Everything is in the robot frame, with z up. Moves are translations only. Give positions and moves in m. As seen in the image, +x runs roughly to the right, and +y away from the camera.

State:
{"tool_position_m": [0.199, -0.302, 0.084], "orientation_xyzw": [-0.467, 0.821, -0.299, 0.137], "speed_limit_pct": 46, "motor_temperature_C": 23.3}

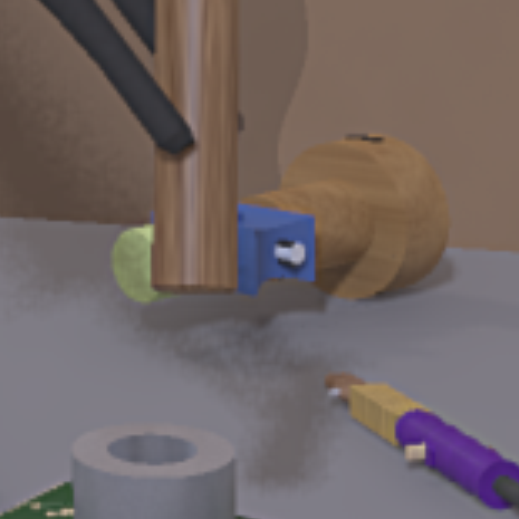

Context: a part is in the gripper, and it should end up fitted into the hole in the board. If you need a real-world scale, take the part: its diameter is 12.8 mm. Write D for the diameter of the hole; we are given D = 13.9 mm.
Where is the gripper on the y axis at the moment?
-0.302
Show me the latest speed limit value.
46%
